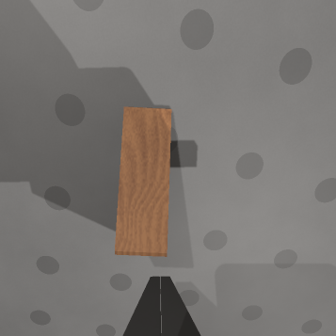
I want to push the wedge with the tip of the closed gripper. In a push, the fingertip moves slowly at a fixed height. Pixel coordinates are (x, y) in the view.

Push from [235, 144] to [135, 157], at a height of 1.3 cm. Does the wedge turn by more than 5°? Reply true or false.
true
